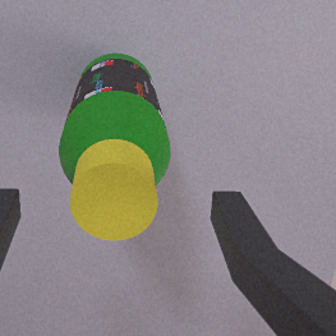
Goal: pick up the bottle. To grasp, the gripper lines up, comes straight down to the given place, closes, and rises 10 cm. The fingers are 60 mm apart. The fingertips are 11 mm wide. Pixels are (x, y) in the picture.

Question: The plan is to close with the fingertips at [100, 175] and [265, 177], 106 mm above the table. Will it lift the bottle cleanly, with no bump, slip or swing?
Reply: No.
